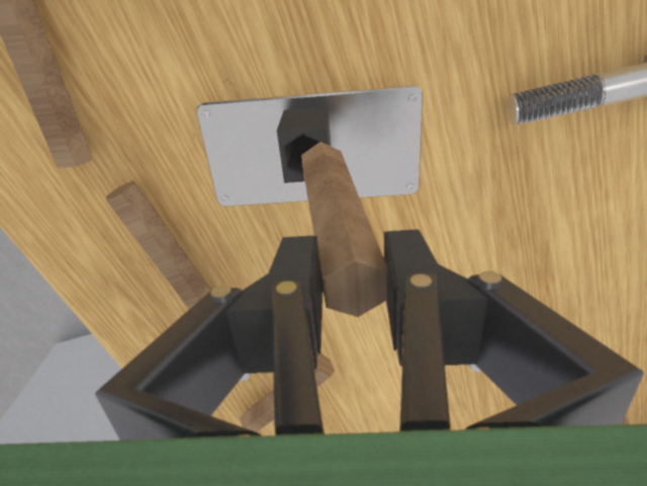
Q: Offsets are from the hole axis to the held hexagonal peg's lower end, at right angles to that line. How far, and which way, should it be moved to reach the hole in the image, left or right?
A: 8.3 mm left
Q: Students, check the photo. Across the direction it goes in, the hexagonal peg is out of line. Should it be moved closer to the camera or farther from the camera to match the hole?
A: Farther
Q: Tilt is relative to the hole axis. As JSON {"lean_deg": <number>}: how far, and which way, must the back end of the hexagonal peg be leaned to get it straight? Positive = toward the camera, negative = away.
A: {"lean_deg": -2}
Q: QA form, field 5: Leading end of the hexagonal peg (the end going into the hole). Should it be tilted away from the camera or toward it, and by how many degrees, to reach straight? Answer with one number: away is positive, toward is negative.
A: -2°
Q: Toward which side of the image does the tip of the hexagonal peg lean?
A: Left
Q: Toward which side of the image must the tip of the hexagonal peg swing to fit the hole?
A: Right
